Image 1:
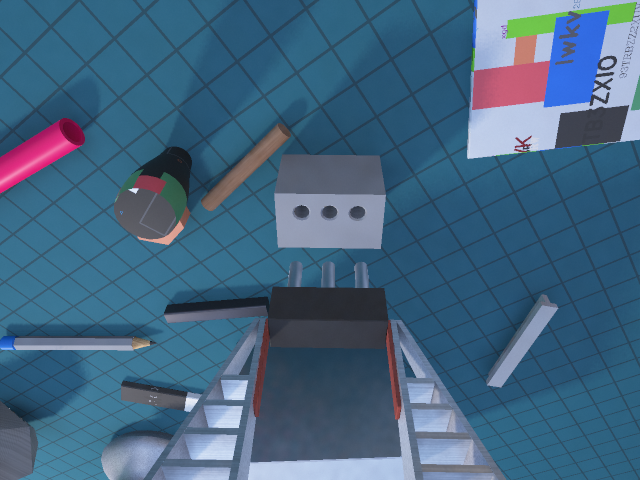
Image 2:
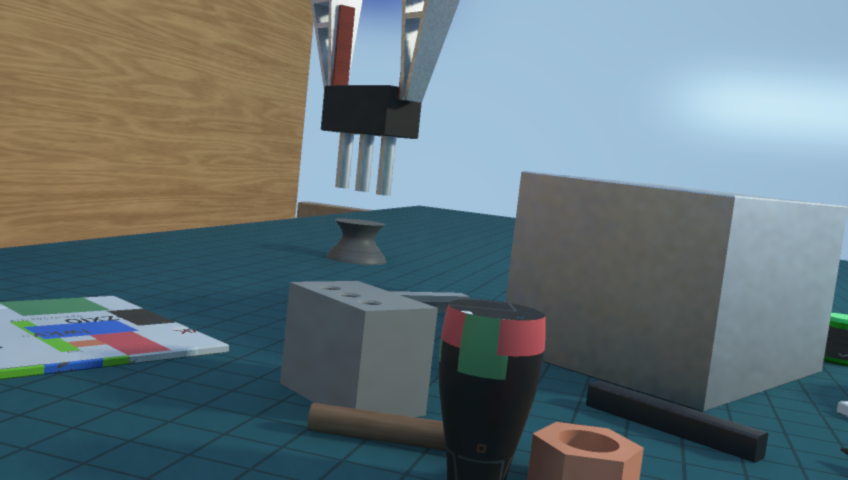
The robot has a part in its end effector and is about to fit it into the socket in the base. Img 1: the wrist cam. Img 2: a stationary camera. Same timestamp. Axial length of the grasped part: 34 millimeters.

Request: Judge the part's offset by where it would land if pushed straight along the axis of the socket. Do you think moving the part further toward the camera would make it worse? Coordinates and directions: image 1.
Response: No
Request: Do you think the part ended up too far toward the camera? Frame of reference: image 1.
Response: No
